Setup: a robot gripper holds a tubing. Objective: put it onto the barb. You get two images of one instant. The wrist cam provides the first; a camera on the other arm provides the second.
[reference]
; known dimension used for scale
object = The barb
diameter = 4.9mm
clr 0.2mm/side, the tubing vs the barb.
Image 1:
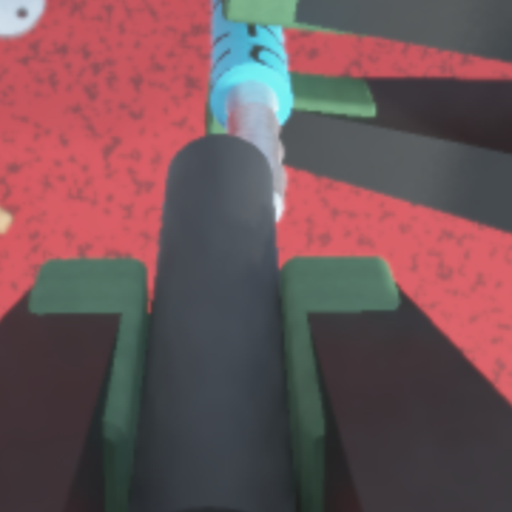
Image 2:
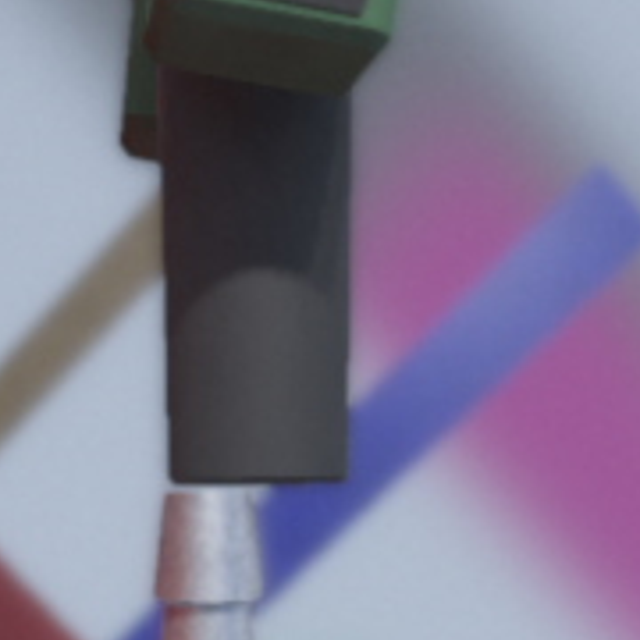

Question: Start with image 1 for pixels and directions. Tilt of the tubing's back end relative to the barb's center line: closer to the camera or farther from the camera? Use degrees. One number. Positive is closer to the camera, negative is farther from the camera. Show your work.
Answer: If it were straight, the tubing would be seen about 30° from end-on
It's seen about 30° from end-on
Its back end leans 30 - 30 = 0°
Answer: 0

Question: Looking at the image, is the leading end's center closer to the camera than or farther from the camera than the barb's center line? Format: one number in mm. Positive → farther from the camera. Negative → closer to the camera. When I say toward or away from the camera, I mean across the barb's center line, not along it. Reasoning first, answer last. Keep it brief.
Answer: Image 1: leading end at (219,179), barb at (258,207)
Image 2: leading end at (257,485), barb at (207,490)
Let g be the gap along the axis, d the offset away from image 1's camera, and s the offset to the right in image 1
s ≈ -2.9 mm
In image 1 it looks -2.3 mm out along the axis: 0.52 g + 0.86 d + 0.03 s = -2.3
In image 2 it looks 0.2 mm out along the axis: 1.0 g = 0.2
Solving: g = 0.2 mm, d = -2.7 mm
Answer: -2.7

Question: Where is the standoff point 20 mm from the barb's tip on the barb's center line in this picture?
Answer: (269,382)

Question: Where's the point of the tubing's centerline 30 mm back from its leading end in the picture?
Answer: (212,484)

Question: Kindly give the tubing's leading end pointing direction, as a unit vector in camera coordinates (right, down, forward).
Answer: [0.00, -0.38, 0.93]

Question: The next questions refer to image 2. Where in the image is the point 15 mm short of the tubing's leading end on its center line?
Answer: (255,114)

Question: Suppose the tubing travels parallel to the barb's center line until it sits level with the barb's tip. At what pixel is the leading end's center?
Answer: (257,491)

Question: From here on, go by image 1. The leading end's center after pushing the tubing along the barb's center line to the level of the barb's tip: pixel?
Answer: (219,177)
